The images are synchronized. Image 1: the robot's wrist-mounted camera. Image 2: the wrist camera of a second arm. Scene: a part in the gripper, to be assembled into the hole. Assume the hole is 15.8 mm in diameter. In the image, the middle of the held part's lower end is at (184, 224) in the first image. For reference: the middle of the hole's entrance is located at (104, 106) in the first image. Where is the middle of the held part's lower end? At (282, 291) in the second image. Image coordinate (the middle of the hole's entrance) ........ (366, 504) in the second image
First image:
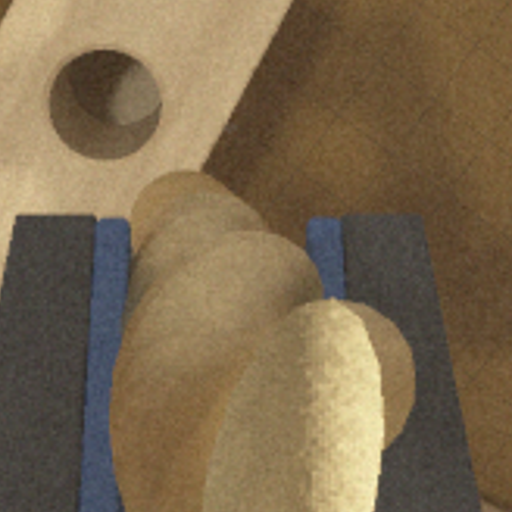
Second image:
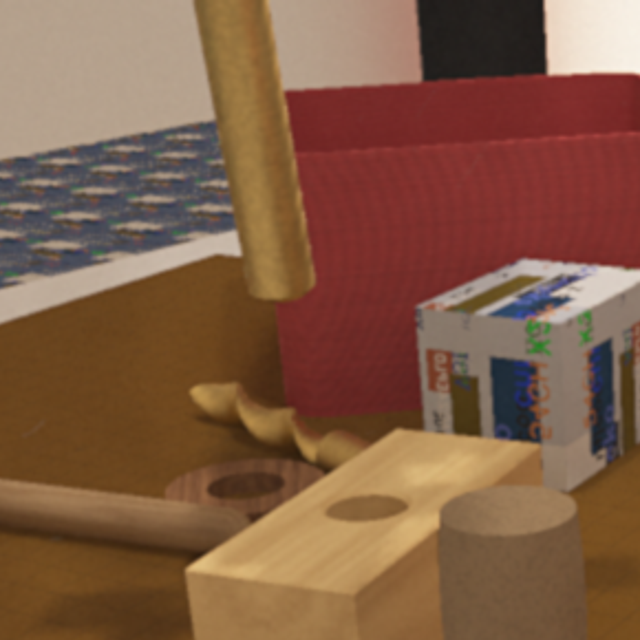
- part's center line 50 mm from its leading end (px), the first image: (201, 265)
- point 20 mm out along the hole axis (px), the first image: (93, 131)
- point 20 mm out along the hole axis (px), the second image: (356, 404)
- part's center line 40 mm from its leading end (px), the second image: (243, 74)
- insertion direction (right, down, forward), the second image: [0.03, 0.90, 0.43]
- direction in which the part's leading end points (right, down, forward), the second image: [0.06, 0.82, 0.57]
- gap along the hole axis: 40.2 mm
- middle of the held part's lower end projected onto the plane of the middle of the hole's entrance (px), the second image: (305, 495)
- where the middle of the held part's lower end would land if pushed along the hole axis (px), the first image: (190, 157)

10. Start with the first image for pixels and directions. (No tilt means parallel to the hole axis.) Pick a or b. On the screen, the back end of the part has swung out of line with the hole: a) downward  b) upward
b

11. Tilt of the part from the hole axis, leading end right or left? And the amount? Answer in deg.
left, 3°

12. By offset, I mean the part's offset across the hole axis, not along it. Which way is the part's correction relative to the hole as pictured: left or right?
Left

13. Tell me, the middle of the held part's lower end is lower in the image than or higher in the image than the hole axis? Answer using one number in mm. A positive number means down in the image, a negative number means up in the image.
7.2

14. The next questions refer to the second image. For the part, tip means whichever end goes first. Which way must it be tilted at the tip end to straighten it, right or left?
left

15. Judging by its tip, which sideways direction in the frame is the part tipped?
Right

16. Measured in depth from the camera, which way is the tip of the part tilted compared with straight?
Away from the camera
